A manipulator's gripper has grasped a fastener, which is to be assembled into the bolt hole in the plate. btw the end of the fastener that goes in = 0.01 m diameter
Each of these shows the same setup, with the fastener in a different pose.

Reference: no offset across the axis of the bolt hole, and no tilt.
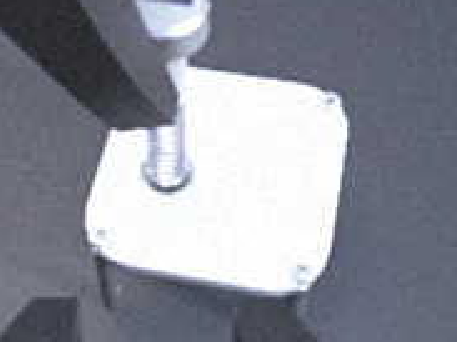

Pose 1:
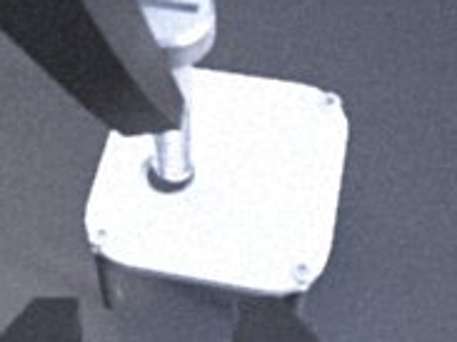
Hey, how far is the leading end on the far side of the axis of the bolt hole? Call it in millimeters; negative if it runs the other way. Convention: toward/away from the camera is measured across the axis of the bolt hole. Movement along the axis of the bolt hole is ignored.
1.6
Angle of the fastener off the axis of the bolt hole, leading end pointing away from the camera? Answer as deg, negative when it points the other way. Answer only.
3
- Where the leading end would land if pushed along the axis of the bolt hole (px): [173, 166]

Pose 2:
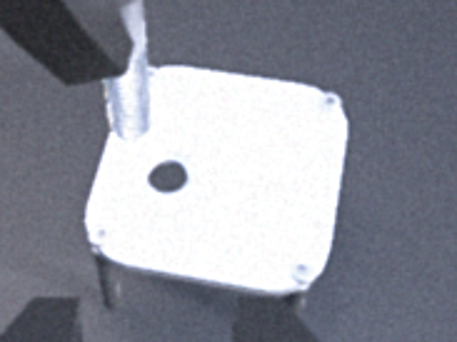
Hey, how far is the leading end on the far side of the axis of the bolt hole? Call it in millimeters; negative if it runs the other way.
1.4
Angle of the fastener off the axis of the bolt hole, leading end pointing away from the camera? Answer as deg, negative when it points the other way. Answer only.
3
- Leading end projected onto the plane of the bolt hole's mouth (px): [136, 169]

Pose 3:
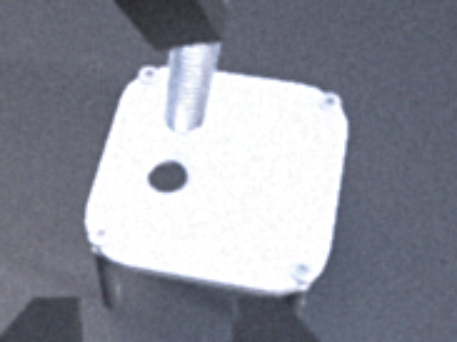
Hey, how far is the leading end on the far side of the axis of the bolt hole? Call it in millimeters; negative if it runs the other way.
-2.9
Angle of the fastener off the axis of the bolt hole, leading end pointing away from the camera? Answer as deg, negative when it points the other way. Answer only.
-3
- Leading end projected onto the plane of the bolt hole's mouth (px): [184, 180]

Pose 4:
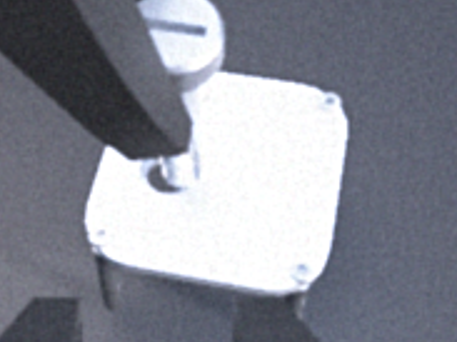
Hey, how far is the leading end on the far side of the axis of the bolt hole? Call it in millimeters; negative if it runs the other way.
-2.2
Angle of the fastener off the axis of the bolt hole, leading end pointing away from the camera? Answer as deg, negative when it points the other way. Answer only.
8
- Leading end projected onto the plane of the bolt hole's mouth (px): [182, 178]
